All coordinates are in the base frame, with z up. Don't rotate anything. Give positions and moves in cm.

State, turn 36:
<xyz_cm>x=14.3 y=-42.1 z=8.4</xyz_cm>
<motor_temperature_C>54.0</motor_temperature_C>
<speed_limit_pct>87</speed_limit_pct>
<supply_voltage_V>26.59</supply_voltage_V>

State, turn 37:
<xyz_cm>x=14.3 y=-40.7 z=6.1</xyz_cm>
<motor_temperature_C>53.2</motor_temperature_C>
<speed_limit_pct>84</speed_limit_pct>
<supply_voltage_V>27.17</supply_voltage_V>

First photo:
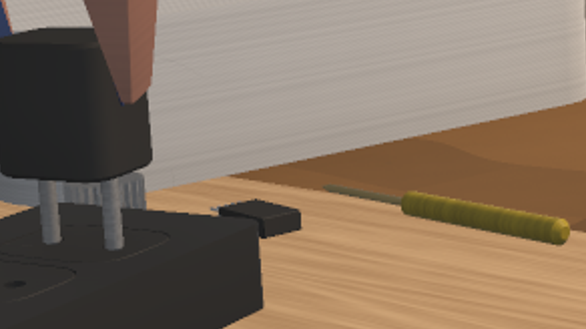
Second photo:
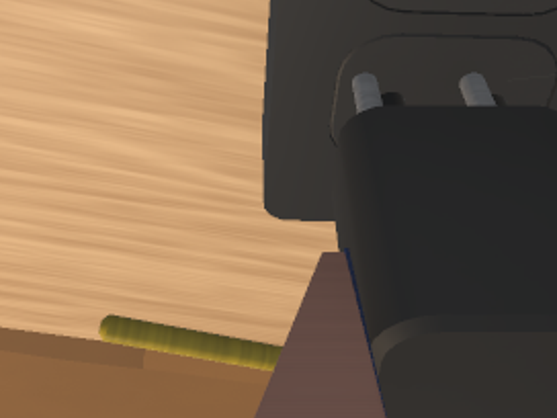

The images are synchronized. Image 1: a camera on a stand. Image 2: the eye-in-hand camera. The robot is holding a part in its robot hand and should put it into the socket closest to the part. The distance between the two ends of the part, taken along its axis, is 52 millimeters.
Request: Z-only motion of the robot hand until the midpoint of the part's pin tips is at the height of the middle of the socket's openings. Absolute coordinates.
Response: x=14.3 y=-40.7 z=6.0

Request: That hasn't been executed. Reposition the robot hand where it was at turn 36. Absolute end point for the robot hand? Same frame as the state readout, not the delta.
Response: x=14.3 y=-42.1 z=8.4
